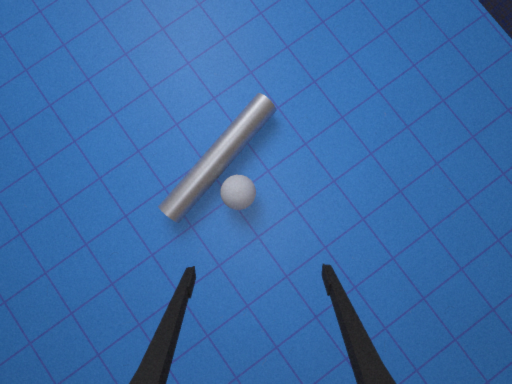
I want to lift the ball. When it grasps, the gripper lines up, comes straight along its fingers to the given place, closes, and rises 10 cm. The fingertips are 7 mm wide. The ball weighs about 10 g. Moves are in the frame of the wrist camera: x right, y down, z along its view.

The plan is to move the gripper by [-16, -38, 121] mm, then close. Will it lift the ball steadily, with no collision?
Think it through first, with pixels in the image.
Open fingertips: [204, 194] and [274, 193]
Their height above the table: 19 mm
Way in: clear.
The fingers overlap it by 12 mm from their tips.
Width at the pads: 30 mm
Once gripped, the pads press on it about 15° from head-on.
Weight: about 10 g
Center of mass: [238, 192]
The pads can hold that.
Answer: Yes.

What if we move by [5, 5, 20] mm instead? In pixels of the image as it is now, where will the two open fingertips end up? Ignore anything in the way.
[210, 271] and [322, 269]

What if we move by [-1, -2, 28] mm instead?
[203, 257] and [310, 255]

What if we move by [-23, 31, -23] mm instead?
[131, 359] and [280, 357]

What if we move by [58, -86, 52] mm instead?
[297, 123] and [391, 121]

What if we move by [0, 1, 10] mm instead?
[199, 268] and [317, 266]

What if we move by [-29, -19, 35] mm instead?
[158, 225] and [261, 223]

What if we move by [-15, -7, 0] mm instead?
[164, 257] and [290, 255]
